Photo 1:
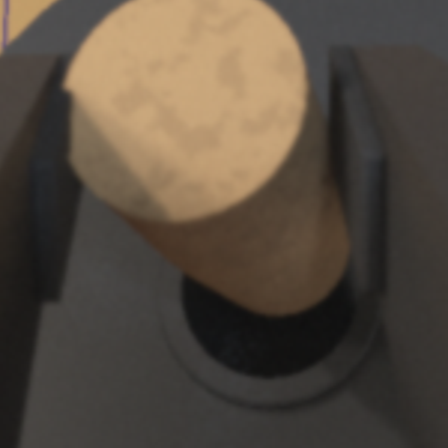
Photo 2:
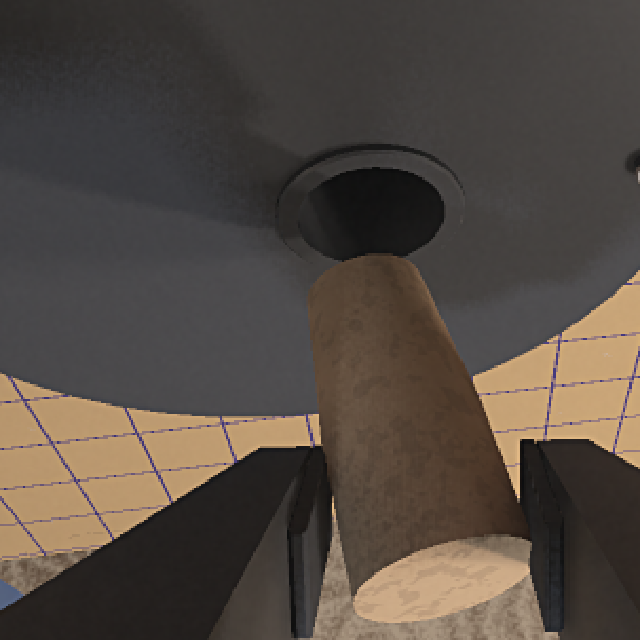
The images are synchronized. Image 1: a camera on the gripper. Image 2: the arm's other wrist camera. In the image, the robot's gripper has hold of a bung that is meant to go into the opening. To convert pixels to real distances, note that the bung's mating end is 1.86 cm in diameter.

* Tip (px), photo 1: (279, 242)
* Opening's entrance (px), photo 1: (269, 285)
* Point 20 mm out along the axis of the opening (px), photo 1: (254, 224)
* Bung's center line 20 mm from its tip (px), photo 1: (234, 175)
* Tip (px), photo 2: (364, 292)
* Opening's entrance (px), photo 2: (371, 218)
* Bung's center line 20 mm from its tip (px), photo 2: (403, 429)
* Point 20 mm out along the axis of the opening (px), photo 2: (386, 347)
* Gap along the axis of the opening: 10.8 mm
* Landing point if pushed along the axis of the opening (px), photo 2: (358, 225)
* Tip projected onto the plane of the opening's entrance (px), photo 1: (285, 274)
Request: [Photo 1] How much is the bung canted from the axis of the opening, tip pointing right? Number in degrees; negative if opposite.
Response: 8
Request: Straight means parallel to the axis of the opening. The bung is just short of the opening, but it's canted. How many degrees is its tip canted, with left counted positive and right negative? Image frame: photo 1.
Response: -8°
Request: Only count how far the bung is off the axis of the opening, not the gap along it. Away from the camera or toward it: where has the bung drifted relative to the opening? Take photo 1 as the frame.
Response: Away from it
